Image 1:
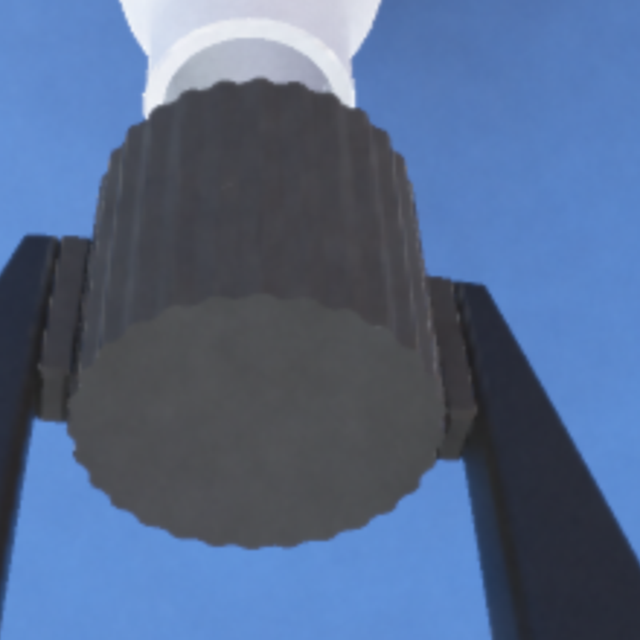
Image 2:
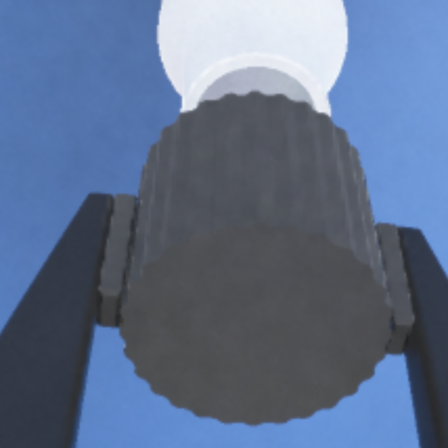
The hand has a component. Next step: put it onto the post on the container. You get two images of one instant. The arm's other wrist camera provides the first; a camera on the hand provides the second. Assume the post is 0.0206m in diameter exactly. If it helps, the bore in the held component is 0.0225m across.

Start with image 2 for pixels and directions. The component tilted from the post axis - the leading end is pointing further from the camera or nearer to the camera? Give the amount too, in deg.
0°
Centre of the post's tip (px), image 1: (249, 111)
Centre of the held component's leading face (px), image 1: (256, 211)
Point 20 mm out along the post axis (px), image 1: (248, 244)
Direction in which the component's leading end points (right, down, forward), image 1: [0.01, -0.65, 0.76]
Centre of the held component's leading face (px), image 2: (252, 190)
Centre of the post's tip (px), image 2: (255, 121)
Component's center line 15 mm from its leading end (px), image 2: (254, 266)
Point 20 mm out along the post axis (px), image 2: (258, 203)
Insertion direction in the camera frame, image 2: [-0.01, -0.57, 0.82]
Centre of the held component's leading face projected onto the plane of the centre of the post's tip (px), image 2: (251, 125)
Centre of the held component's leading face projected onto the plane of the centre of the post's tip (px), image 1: (256, 106)
